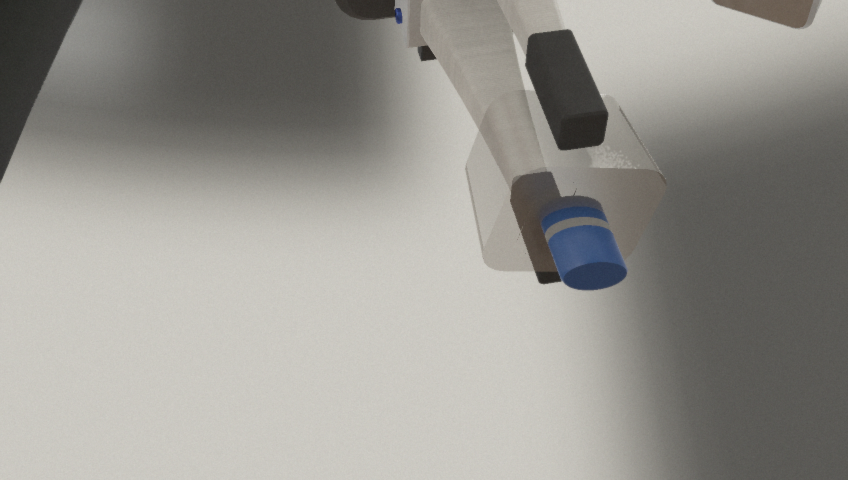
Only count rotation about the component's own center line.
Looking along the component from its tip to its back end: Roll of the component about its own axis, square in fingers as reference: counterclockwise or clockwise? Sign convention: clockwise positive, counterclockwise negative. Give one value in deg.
13

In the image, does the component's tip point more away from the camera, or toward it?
toward
